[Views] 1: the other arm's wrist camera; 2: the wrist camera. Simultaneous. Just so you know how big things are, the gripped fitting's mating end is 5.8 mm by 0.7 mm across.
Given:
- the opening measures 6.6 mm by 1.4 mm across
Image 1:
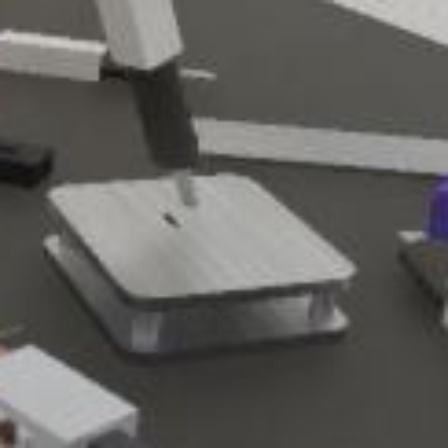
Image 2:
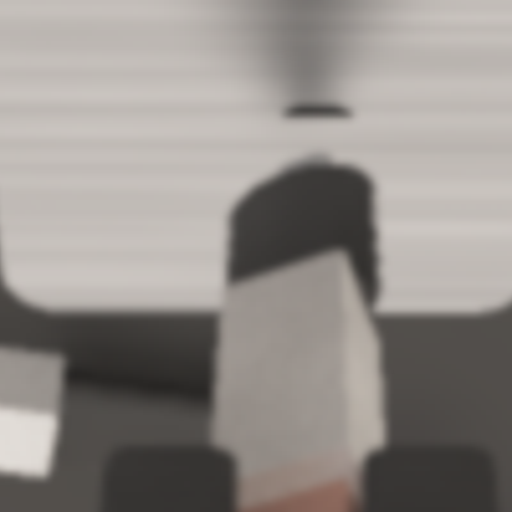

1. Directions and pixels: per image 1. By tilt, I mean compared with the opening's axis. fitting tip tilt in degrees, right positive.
18

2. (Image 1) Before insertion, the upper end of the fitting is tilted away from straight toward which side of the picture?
Left

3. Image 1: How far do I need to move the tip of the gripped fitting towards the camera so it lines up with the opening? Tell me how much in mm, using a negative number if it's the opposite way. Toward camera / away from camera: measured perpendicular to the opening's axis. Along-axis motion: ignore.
0.0

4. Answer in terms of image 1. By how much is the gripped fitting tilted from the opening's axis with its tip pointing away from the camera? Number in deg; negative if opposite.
9

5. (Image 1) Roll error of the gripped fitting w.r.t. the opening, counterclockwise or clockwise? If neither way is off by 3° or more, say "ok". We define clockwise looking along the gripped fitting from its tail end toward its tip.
Counterclockwise

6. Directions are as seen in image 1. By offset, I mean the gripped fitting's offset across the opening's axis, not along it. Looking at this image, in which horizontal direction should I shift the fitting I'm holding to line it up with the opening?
To the left.
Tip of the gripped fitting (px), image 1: [189, 205]
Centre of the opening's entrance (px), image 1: [170, 220]
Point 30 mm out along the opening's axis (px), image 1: [184, 82]
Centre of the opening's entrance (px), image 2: [317, 111]
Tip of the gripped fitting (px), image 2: [301, 160]
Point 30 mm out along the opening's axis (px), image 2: [316, 336]
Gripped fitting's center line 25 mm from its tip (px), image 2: [301, 268]
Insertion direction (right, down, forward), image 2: [0.01, -0.72, 0.70]
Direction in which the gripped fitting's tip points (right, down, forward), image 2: [0.00, -0.43, 0.90]
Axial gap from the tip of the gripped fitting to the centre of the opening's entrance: 3.7 mm
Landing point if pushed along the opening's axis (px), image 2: [302, 135]
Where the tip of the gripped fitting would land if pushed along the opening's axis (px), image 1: [187, 222]

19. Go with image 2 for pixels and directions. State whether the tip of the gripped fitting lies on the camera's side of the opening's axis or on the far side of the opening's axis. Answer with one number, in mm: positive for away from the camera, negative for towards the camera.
3.1

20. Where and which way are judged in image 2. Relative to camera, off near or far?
Far
